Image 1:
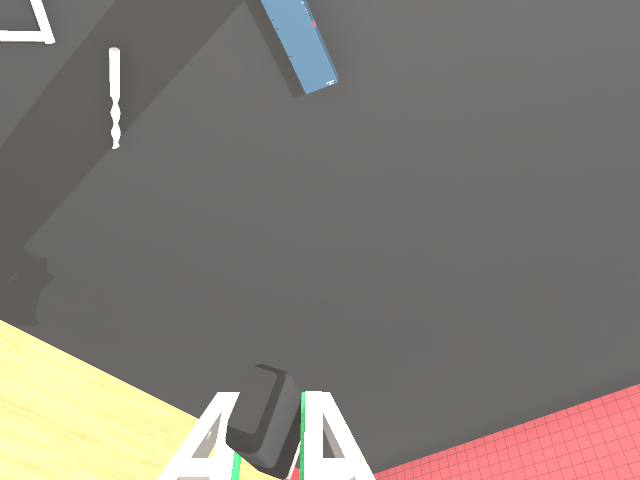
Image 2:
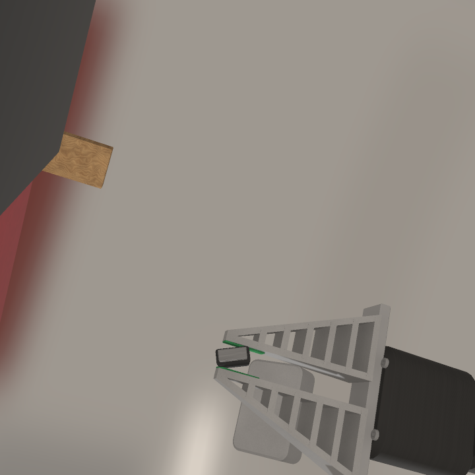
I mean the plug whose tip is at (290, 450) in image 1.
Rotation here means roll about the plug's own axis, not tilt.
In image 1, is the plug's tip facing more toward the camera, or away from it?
away
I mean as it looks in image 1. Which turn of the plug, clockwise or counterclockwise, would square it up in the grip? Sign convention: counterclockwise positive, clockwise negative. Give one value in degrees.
+19.5
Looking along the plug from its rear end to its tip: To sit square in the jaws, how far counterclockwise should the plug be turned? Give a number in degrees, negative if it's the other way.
+19.5
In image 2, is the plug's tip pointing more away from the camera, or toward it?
toward
